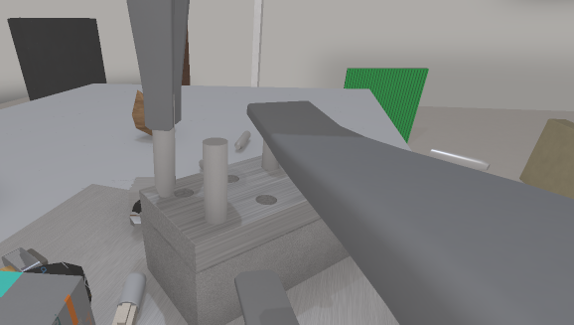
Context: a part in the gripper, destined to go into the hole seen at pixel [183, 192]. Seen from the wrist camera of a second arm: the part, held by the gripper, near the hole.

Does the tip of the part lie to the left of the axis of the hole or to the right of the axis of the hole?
left

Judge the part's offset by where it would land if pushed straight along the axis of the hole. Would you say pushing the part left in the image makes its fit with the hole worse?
Yes

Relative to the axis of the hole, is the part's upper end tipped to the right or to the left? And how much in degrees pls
3 deg right

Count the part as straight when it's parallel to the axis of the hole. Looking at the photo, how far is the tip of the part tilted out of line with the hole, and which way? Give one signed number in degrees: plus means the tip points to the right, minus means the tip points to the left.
-3°

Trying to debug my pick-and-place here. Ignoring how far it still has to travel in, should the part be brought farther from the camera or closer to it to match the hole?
Farther
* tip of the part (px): (165, 194)
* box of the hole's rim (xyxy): [173, 188, 193, 197]
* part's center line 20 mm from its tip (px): (164, 164)
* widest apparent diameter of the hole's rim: 20 px
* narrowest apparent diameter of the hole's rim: 9 px
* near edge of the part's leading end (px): (165, 197)
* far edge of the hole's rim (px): (183, 188)
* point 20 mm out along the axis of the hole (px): (181, 163)
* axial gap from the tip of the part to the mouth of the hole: 3.4 mm
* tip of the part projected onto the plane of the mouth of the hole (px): (165, 199)
